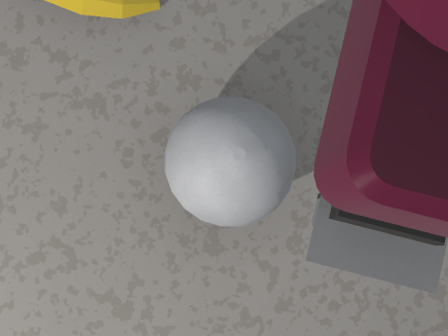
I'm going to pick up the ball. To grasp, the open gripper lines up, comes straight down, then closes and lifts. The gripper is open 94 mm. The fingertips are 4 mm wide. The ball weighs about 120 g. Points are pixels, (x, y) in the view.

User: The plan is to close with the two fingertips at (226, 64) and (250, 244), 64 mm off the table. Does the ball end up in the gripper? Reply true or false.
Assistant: false
